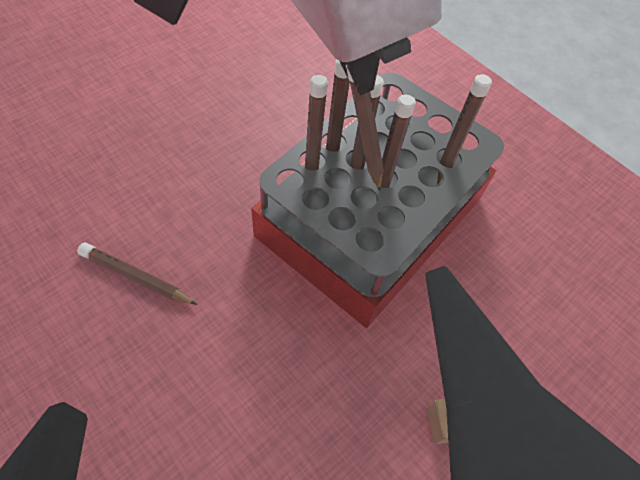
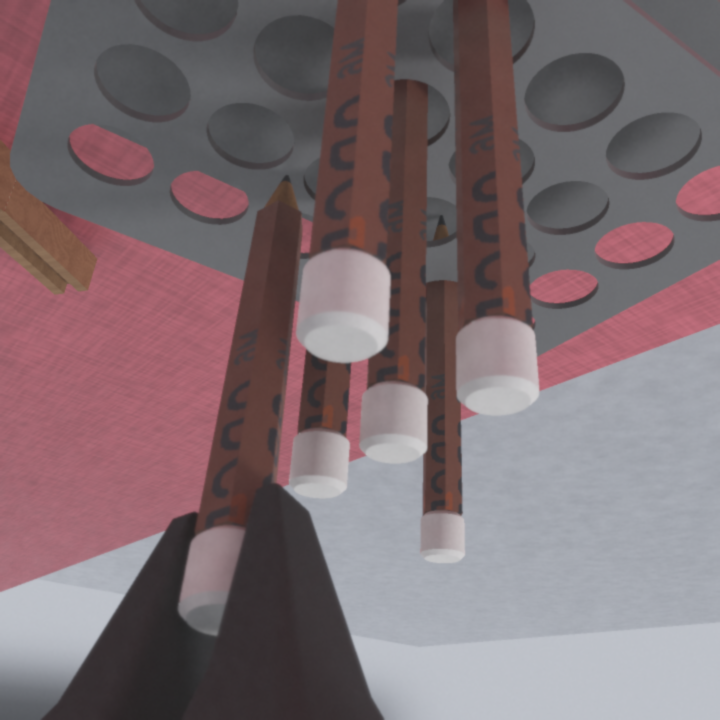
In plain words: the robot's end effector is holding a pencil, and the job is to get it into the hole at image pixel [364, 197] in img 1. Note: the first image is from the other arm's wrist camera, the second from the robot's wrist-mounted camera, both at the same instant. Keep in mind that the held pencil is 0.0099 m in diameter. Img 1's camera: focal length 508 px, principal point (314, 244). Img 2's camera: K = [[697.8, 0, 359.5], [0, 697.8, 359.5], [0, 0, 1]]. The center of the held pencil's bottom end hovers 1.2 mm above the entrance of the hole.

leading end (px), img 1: (379, 190)
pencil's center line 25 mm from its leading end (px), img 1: (374, 163)
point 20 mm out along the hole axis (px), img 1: (368, 178)
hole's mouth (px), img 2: (250, 138)
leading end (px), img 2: (287, 176)
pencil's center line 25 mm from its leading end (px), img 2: (277, 244)
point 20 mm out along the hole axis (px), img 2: (236, 213)
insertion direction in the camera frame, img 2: [0.05, -0.87, 0.48]
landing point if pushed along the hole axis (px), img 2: (287, 172)
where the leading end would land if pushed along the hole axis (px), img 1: (379, 191)

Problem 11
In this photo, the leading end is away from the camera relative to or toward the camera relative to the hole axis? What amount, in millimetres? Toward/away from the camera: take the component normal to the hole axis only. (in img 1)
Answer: 8 mm away

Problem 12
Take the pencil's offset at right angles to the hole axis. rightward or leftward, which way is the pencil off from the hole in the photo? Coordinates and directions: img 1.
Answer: rightward

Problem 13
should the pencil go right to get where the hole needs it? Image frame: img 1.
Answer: no

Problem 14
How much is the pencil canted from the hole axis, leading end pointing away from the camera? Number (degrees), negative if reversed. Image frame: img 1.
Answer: -1

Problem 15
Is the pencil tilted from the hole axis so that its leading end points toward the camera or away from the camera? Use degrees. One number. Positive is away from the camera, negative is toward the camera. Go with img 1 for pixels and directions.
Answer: -1

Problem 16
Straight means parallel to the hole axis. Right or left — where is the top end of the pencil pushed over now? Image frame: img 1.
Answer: It is pushed over to the left.

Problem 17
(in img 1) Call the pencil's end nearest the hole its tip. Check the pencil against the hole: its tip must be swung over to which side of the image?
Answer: Left

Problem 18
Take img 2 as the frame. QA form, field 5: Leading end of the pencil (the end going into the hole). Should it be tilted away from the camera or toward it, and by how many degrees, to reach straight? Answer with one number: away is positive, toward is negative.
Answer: -17°

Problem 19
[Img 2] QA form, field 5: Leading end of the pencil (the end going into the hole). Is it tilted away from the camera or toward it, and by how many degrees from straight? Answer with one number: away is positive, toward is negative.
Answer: 17°
